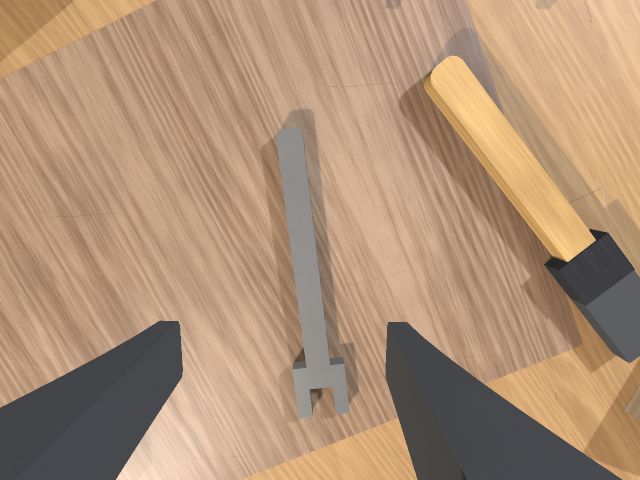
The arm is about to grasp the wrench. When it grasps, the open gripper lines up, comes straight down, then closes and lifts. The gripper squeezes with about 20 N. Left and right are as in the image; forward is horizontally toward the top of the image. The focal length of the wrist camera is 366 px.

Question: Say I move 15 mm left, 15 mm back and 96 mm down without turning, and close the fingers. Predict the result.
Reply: It's held firmly, and lifts cleanly.
